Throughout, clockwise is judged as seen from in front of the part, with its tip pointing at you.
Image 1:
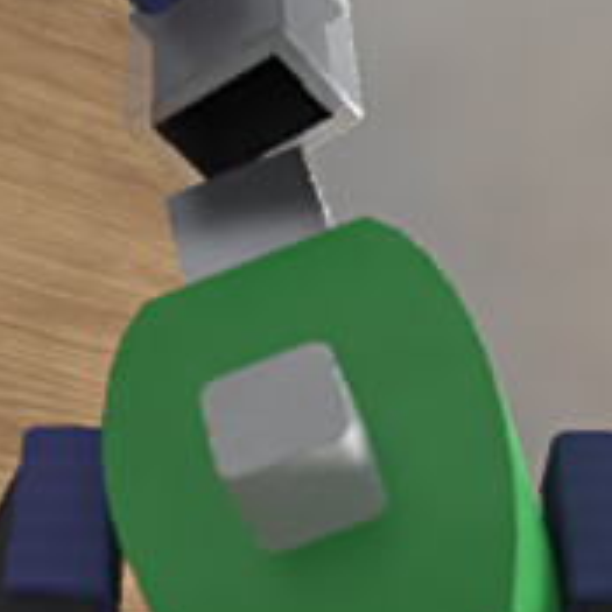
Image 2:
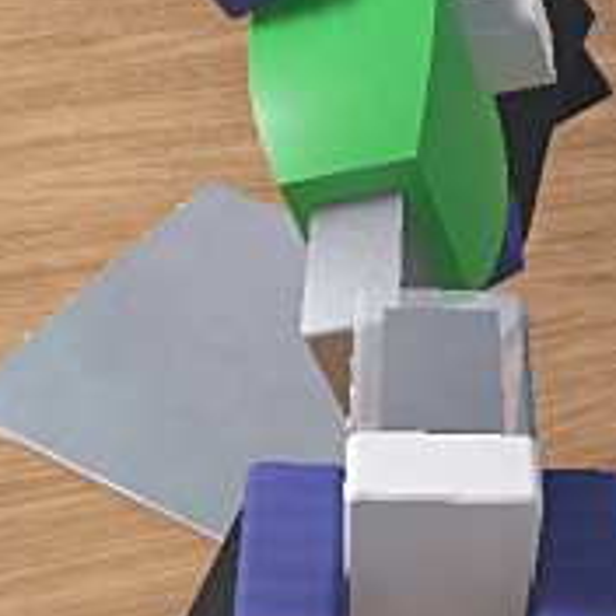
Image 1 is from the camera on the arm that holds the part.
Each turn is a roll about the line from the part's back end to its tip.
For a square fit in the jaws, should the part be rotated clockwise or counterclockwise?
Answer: Counterclockwise
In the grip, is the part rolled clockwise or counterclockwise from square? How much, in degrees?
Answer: Clockwise, 19°
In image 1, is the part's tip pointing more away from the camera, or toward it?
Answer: Away
